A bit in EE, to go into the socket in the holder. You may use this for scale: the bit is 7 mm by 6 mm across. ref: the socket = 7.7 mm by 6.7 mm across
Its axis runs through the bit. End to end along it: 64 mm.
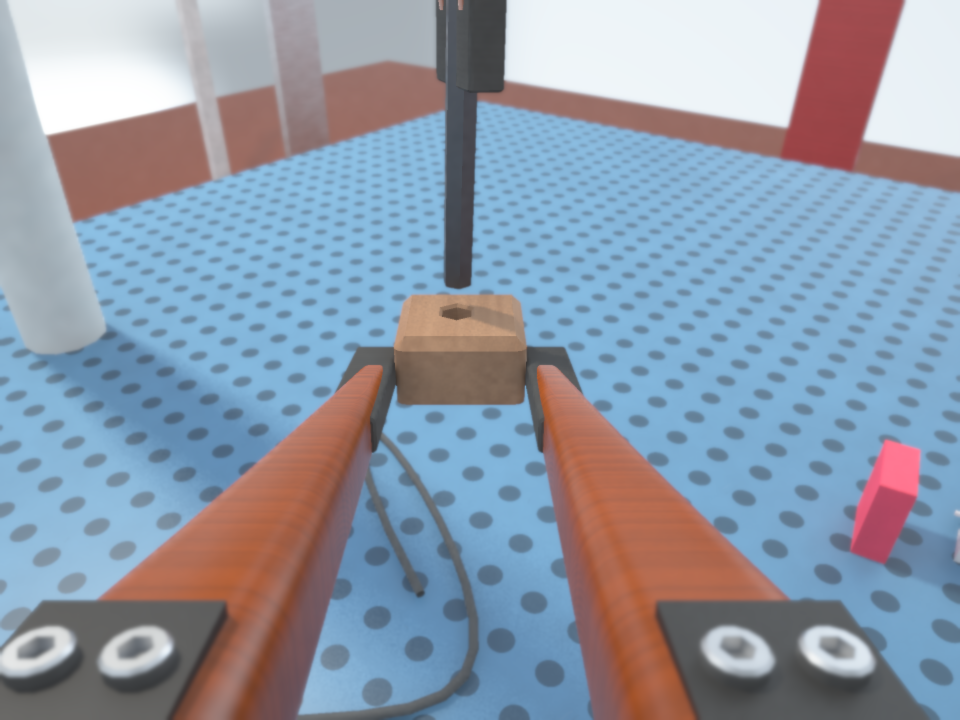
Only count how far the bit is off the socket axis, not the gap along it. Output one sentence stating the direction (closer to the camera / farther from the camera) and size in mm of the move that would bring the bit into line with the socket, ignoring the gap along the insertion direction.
Move it 2.9 mm closer to the camera.

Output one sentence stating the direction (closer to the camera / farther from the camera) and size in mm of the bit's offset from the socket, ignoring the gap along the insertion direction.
The bit is 2.9 mm farther from the camera.

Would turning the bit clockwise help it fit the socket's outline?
Yes.

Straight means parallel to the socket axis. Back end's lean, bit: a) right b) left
a

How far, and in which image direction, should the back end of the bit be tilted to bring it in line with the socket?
1.8° to the left
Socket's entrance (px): (456, 311)
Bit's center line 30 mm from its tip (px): (460, 152)
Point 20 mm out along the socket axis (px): (455, 227)
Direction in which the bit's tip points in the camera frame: [-0.03, 0.86, 0.51]
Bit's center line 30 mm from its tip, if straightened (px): (455, 151)
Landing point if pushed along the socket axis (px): (457, 306)
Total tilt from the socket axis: 2.3 degrees
